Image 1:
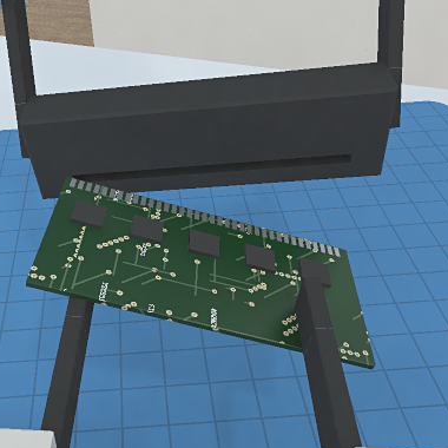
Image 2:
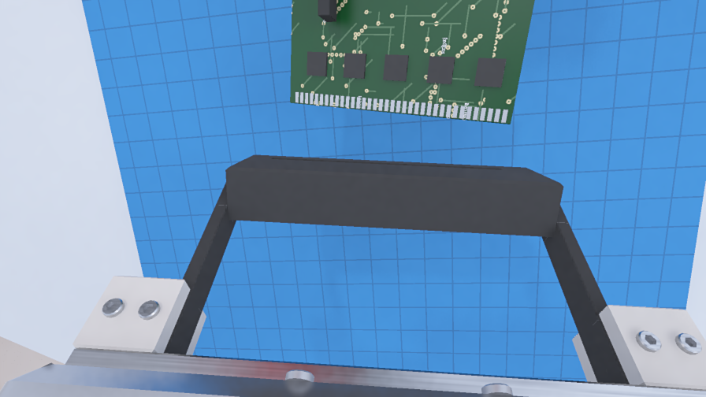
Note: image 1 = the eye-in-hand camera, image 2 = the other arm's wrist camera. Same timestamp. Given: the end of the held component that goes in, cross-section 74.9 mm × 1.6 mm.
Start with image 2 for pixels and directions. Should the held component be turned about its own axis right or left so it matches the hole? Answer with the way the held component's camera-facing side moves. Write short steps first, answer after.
Across its leading end, its midline runs from (294, 103) to (504, 123)
Matched to the hole, that would run from (280, 104) to (498, 120)
So it's rolled about 21° left
Answer: right
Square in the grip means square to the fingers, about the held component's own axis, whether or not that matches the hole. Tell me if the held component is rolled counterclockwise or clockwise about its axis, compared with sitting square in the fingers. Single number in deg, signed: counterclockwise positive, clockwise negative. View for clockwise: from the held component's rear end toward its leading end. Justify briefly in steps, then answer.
Across its leading end, its midline runs from (294, 103) to (504, 123)
Square in the fingers, that would run from (284, 103) to (502, 122)
So it's rolled about 13° clockwise
Answer: -13
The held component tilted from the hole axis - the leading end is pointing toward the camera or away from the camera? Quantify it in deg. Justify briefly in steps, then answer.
If it were straight, the held component would be seen about 88° from end-on
It's seen about 87° from end-on
Its rear end leans 88 - 87 = 1° toward the camera, so its leading end points away from the camera
Answer: away, 1°
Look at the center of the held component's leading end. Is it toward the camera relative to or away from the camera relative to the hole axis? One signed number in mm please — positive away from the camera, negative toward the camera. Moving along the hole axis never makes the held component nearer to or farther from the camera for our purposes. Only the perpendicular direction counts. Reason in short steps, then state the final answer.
Image 2: leading end at (388, 112), hole at (385, 163)
Image 1: leading end at (209, 216), hole at (207, 169)
Let g be the gap along the axis, d the offset away from image 2's camera, and s the offset to the right in image 2
s ≈ -0.2 mm
In image 2 it looks 16.8 mm out along the axis: 0.98 g + 0.17 d = 16.8
In image 1 it looks 11.8 mm out along the axis: 0.53 g + 0.85 d - 0.02 s = 11.8
Solving: g = 16.5 mm, d = 3.6 mm
Answer: 3.6
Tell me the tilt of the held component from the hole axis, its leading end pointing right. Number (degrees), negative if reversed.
-2
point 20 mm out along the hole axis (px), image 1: (208, 212)
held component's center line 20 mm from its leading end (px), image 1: (207, 266)
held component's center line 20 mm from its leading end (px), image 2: (394, 46)
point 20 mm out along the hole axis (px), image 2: (389, 101)
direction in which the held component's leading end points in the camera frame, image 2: [-0.07, 0.95, 0.29]
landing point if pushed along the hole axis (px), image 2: (385, 161)
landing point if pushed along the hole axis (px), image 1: (208, 180)
